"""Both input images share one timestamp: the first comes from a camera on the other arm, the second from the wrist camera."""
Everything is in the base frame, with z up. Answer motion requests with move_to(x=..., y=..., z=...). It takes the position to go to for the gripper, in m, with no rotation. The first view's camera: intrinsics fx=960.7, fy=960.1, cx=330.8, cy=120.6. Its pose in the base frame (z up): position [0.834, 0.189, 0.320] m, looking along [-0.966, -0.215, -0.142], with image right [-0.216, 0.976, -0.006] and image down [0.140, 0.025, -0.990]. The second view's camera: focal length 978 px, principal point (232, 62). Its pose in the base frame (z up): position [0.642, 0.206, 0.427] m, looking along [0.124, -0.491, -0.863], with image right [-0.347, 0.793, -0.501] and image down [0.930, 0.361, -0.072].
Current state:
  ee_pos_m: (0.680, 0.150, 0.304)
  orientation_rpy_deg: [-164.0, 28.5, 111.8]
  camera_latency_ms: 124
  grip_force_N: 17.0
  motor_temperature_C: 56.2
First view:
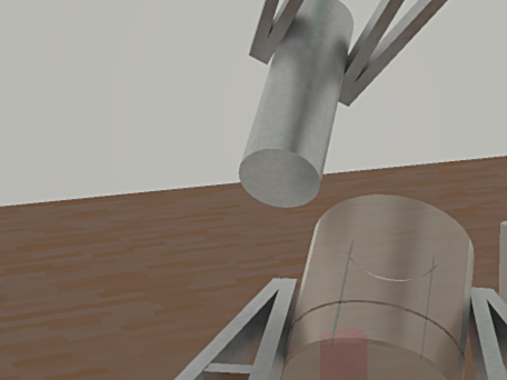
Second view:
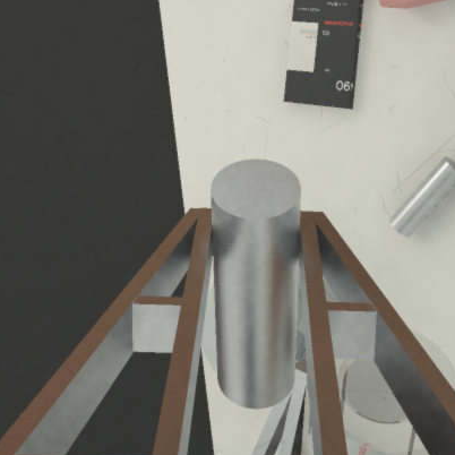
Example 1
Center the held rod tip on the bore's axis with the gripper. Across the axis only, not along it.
move_to(x=0.673, y=0.166, z=0.294)
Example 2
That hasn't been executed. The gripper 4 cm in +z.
move_to(x=0.680, y=0.150, z=0.344)
